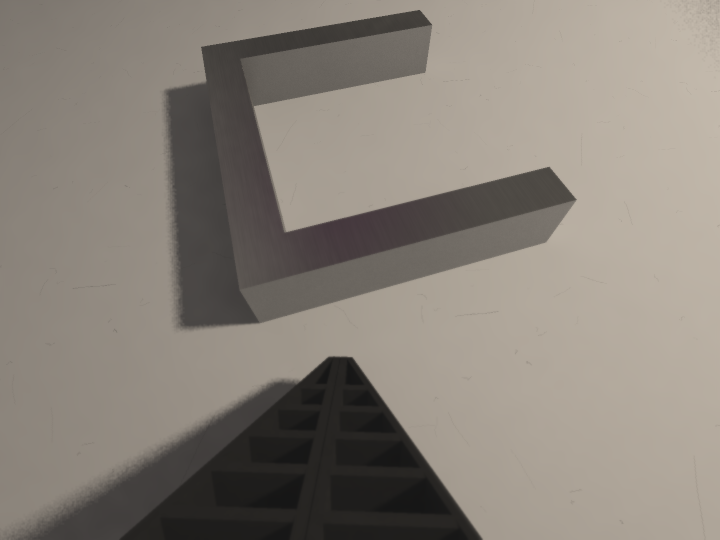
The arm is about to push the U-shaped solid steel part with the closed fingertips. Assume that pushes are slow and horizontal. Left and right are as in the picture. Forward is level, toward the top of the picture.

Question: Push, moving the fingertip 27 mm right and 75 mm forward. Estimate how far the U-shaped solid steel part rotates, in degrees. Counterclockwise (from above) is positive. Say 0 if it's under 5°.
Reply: 12
